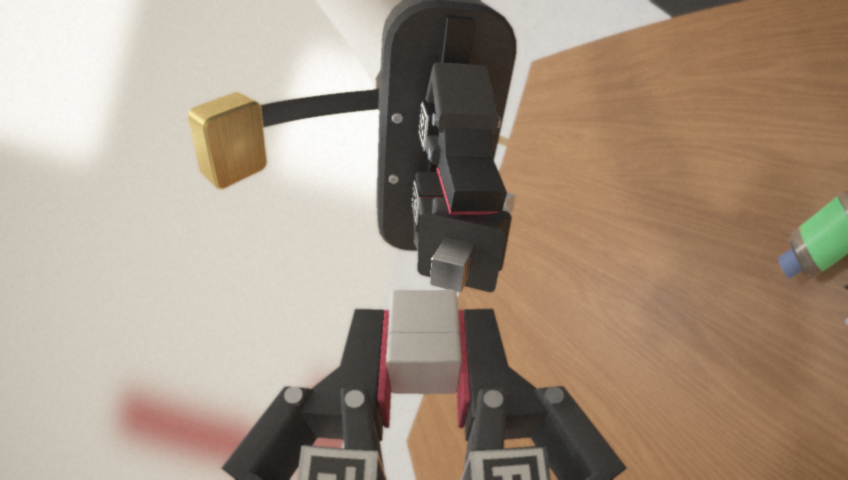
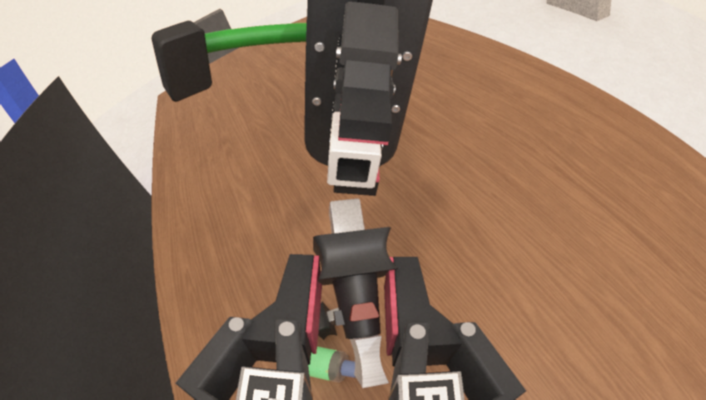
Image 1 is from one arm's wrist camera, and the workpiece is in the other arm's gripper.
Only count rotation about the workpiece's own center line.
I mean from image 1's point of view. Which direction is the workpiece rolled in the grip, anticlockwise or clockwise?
anticlockwise
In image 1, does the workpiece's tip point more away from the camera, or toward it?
toward
